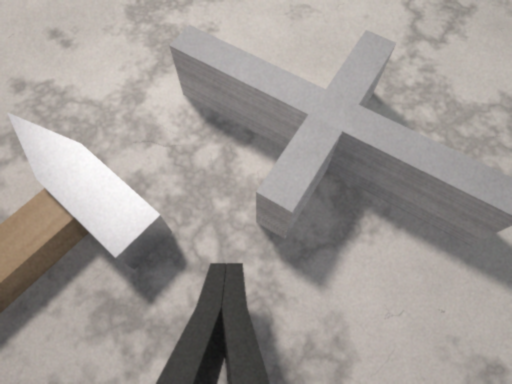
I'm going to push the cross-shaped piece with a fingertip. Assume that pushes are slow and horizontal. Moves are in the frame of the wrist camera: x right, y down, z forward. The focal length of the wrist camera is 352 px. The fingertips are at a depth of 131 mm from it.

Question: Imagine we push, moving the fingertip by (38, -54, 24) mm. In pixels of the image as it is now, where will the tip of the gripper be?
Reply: (318, 150)

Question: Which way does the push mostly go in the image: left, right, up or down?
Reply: up

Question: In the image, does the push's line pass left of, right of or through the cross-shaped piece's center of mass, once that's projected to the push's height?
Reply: Through it

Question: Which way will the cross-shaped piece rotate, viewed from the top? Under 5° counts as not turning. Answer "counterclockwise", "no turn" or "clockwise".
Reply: no turn

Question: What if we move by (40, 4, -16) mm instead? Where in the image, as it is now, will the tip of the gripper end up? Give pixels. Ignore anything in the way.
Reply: (347, 313)
